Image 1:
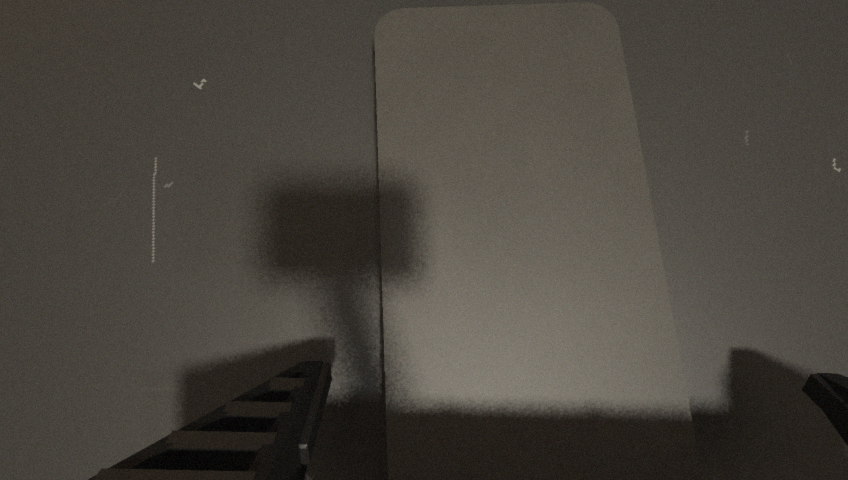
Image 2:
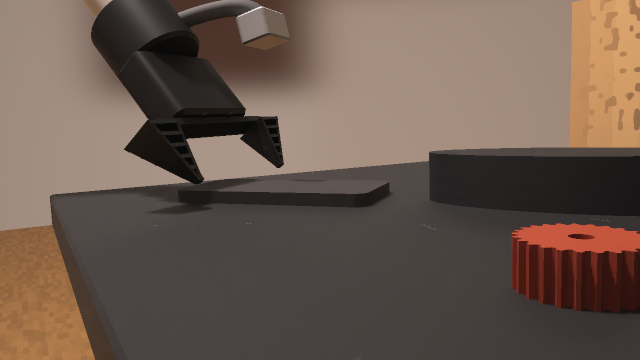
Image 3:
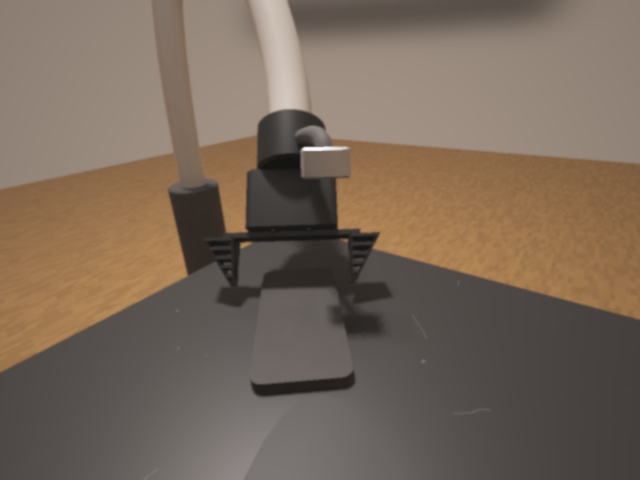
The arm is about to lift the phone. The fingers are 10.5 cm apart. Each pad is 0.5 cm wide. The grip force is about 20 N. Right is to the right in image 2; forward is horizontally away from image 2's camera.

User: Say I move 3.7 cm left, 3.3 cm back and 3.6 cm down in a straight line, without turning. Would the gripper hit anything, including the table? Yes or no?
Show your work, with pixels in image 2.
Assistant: Path of the gripper's tip: [244, 173] to [190, 229]
Height above the table: 1.9 cm to -1.7 cm
After 1.6 cm, a finger hits the phone at [265, 179].
Answer: Yes
